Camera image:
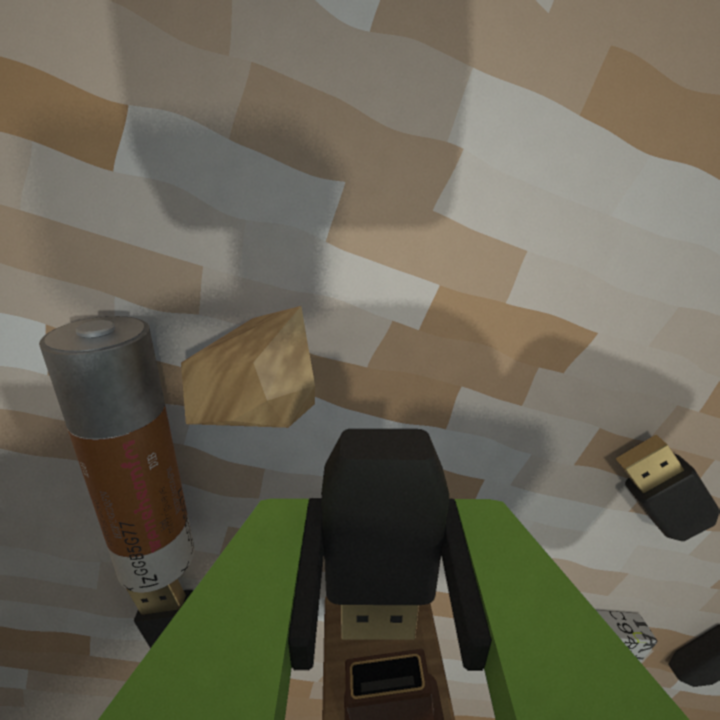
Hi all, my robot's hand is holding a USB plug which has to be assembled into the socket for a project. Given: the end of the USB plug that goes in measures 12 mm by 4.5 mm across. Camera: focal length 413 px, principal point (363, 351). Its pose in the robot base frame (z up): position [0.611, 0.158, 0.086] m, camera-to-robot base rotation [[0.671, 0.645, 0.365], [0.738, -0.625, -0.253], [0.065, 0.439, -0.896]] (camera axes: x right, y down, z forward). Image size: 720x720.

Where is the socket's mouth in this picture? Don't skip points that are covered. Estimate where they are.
(386, 675)

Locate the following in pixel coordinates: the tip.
(377, 626)

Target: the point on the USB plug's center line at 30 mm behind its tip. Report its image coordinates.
(383, 492)

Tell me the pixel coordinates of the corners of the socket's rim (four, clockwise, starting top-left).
(351, 665), (418, 655), (423, 687), (353, 697)

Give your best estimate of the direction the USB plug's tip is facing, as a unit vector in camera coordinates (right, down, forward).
[-0.01, 0.90, 0.44]

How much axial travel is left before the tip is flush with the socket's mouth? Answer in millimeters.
15 mm

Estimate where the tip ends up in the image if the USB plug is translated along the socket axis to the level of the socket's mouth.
(386, 674)

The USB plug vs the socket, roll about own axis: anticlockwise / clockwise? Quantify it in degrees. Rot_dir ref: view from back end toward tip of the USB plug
clockwise, 3°

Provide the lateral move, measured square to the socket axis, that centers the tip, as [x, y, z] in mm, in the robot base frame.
[0.0, 0.0, 0.2]

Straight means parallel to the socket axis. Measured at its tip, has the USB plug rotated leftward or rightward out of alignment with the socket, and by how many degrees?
Leftward, 8°

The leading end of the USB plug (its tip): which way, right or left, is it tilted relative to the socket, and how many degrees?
Left, 8°

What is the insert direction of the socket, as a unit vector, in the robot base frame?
[0.82, -0.58, 0.00]
